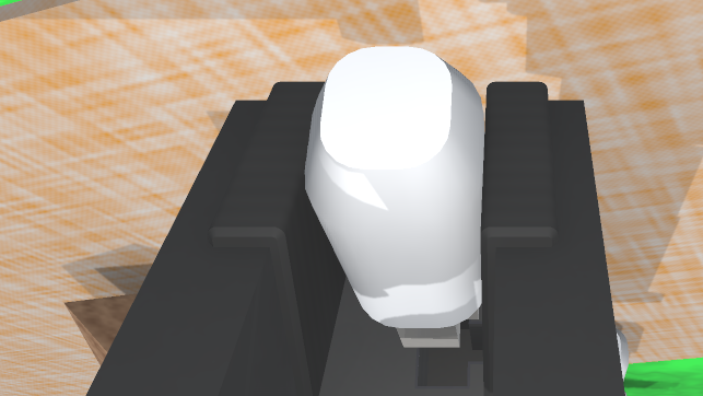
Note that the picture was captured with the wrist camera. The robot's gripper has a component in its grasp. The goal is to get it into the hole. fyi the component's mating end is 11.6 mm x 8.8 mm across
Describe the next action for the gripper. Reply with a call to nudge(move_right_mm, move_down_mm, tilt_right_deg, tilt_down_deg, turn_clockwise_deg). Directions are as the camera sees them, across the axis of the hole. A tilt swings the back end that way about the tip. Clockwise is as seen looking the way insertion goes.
nudge(-0.1, -0.1, 0, 0, 0)
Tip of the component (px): (434, 299)
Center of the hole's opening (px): (444, 342)
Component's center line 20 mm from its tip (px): (419, 240)
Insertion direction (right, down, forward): [0.00, 0.53, 0.85]
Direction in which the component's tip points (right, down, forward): [0.00, 0.53, 0.85]
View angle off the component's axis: 17.6°
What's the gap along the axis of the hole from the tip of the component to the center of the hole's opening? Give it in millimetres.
Can't tell exactly from nearly end-on: probably 15 to 29 mm. A side view would settle it.
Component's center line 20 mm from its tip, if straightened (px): (419, 240)
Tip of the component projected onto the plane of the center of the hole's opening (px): (444, 343)
